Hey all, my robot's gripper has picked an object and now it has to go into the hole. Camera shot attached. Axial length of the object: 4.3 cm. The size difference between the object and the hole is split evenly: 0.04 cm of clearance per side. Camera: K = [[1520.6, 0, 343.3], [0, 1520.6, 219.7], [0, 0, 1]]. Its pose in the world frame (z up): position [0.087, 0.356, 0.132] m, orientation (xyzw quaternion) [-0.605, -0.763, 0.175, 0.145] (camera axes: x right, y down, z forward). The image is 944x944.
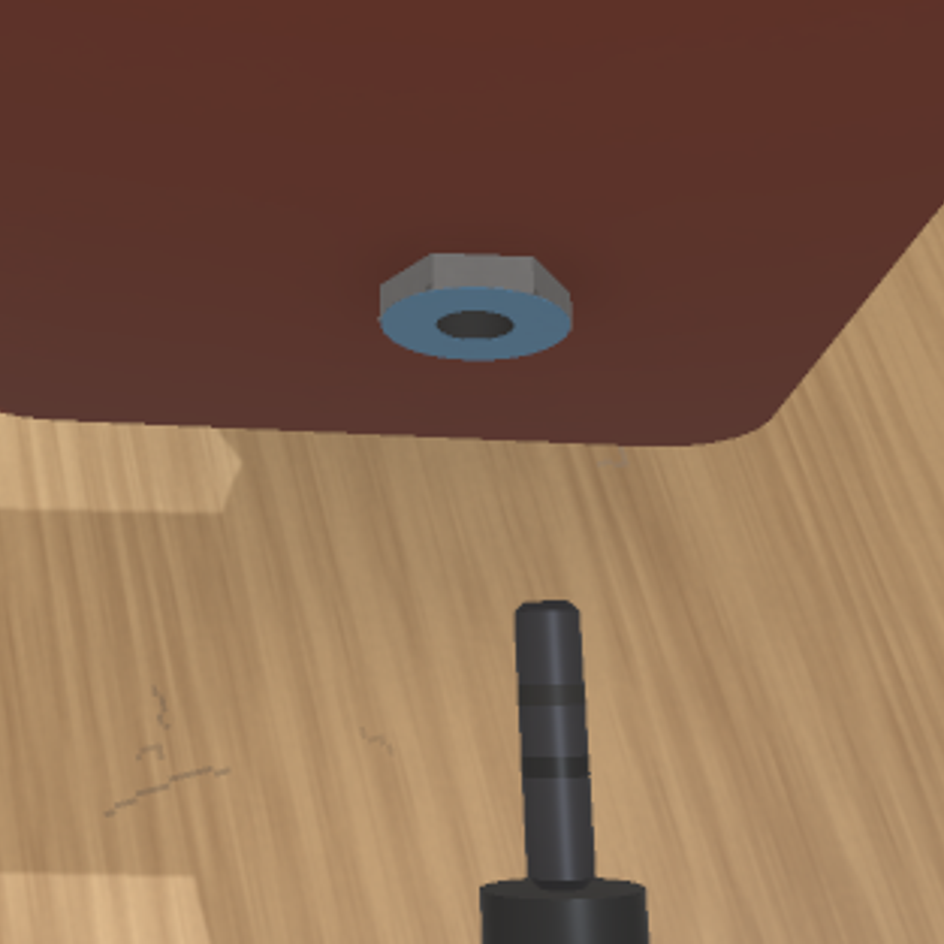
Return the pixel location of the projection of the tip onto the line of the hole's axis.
[473, 574]

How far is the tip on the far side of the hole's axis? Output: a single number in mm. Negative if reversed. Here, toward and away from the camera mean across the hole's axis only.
5.8

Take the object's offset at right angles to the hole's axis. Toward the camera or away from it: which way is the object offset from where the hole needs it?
Away

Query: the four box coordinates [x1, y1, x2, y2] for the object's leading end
[522, 600, 569, 602]

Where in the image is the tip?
[546, 601]

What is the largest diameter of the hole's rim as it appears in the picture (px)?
79

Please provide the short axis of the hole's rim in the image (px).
30

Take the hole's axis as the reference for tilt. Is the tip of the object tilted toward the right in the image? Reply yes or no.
no

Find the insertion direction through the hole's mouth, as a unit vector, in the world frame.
[-0.98, -0.18, 0.00]

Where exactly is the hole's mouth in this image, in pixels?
[475, 325]

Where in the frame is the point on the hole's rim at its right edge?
[514, 325]

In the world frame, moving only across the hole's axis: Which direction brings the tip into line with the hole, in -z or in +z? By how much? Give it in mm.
5.4 mm +z

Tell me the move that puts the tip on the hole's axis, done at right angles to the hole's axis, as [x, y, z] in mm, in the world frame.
[0.8, -4.2, 5.4]

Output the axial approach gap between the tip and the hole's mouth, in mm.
13.4

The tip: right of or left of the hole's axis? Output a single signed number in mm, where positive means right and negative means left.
3.7

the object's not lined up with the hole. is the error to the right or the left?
to the right

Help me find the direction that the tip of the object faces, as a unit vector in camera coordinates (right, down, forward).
[-0.02, -0.96, 0.29]

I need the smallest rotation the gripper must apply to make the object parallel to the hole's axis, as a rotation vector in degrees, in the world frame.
[2, -10, -4]

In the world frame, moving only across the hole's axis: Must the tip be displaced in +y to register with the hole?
no

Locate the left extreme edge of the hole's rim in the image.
[435, 325]

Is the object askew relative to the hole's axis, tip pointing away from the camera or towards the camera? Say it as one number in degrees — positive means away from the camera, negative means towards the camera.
-10.0

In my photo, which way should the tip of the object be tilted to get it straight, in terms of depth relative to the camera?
Away from the camera
